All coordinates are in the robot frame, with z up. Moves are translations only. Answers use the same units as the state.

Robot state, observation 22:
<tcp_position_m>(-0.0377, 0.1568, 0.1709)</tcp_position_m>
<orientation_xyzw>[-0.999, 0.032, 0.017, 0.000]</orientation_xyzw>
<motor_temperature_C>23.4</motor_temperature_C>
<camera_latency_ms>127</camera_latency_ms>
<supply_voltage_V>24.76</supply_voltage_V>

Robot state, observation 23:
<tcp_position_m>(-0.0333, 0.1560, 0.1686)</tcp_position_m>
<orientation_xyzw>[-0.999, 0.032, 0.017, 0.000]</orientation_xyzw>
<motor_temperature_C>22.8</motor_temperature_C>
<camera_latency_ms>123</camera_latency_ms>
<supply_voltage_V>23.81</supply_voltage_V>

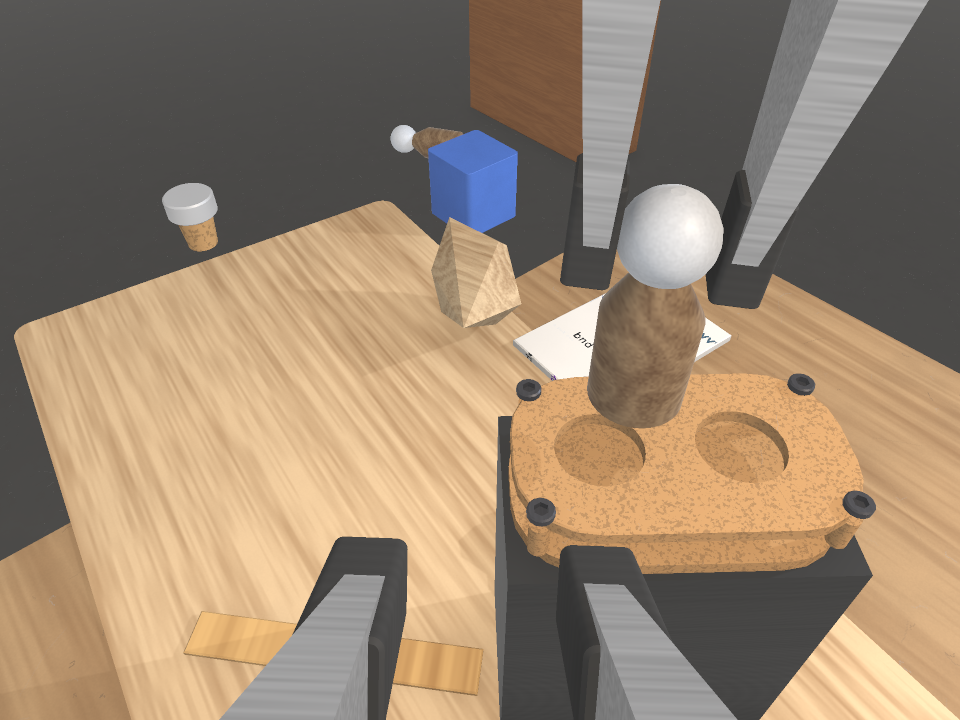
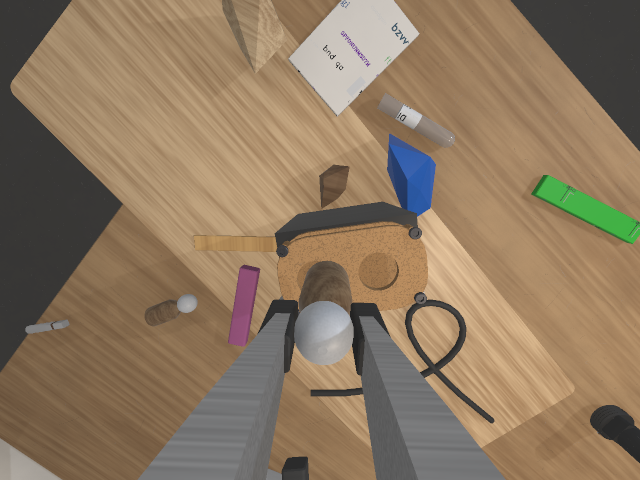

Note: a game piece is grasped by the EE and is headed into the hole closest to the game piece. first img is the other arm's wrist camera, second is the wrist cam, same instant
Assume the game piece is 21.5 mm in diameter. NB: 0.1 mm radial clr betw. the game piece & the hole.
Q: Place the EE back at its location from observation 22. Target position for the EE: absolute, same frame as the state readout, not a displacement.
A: (-0.0377, 0.1568, 0.1709)

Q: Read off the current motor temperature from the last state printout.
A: 22.8 C
